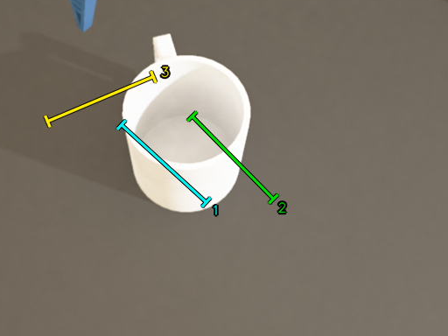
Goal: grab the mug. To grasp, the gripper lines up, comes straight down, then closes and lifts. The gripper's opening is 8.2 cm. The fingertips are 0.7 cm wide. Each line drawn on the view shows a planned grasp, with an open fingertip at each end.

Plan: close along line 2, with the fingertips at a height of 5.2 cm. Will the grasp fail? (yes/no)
no
